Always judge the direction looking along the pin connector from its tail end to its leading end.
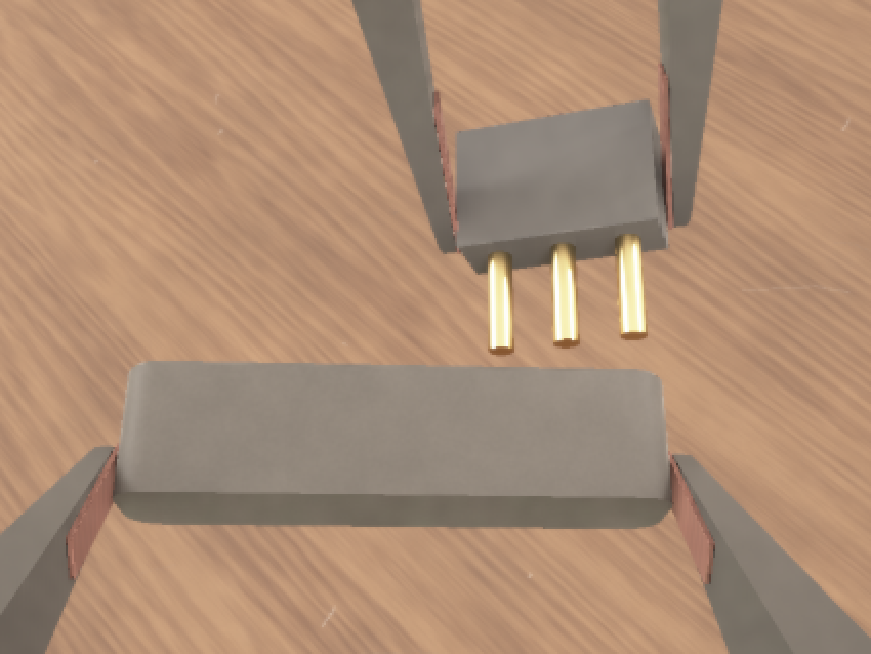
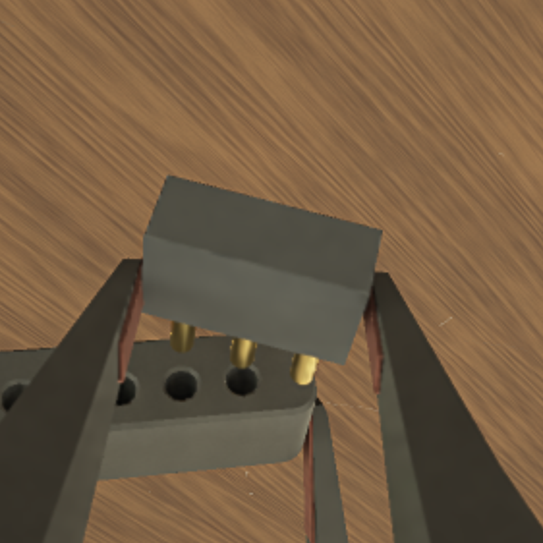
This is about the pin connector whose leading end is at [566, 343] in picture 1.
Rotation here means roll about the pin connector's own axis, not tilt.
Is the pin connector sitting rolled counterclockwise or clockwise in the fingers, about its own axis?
clockwise
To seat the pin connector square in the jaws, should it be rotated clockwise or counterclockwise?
counterclockwise
